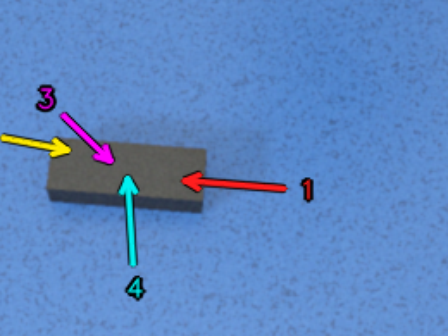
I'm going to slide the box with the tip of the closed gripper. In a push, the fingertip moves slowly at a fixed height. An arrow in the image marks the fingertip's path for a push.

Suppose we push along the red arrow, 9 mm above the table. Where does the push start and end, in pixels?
From [284, 188] to [185, 180]

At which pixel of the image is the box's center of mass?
[127, 175]

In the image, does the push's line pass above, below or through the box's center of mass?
Through it

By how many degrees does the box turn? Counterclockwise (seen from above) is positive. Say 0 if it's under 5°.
0
